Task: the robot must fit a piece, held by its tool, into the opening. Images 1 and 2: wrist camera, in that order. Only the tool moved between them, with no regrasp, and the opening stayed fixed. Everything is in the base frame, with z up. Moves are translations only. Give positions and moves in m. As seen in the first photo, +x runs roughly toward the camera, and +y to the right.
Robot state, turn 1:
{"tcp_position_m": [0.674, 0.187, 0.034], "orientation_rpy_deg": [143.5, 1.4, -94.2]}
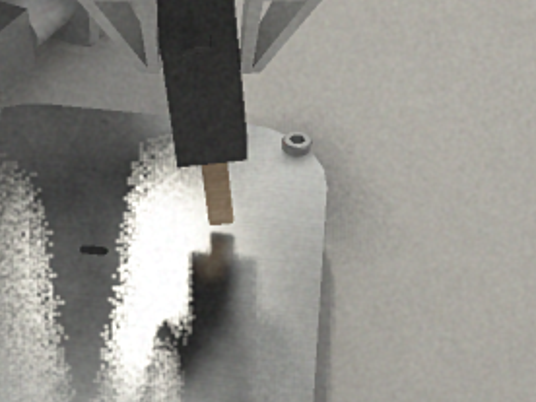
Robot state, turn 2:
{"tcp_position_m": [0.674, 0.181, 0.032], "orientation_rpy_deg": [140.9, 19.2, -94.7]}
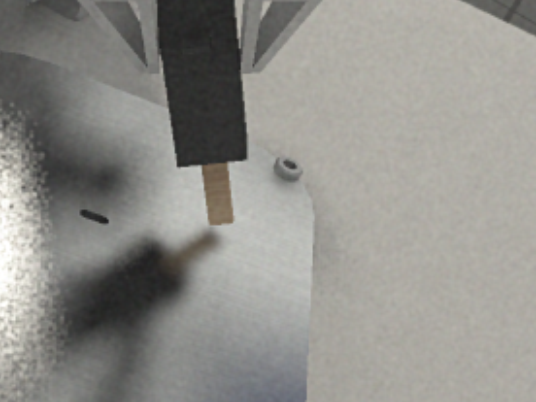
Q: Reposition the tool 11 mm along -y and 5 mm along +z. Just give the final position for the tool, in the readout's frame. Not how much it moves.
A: [0.674, 0.170, 0.037]
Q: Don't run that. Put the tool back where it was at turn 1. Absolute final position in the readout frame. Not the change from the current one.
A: [0.674, 0.187, 0.034]
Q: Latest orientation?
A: [140.9, 19.2, -94.7]
